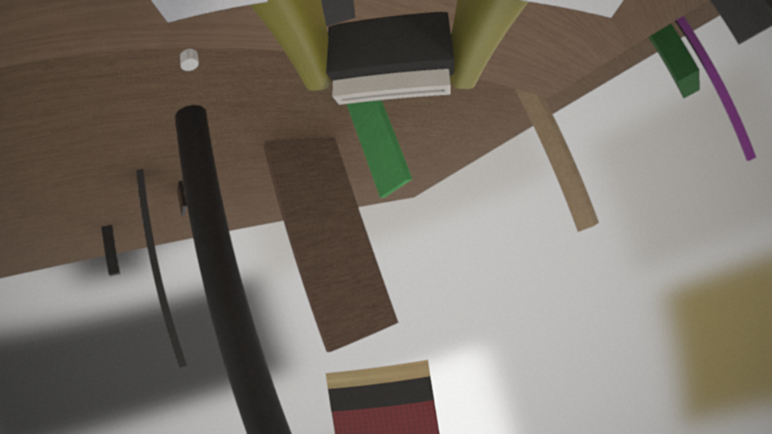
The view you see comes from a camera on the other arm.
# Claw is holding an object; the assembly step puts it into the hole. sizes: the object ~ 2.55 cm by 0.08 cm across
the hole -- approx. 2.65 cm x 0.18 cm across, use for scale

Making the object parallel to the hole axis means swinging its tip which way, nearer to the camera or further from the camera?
nearer
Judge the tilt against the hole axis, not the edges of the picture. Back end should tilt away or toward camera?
away
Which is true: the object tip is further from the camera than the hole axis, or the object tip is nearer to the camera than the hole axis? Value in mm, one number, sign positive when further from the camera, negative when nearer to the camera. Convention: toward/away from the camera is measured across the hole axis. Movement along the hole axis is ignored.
1
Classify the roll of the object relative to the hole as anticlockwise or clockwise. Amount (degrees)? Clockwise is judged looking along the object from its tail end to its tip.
clockwise, 1 degree
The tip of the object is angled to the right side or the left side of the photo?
It is angled to the left side.
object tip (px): (375, 367)
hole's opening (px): (391, 95)
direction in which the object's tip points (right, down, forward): [-0.15, -0.92, 0.35]
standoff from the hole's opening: 67 mm
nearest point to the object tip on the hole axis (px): (398, 367)
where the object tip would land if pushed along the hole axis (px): (369, 97)
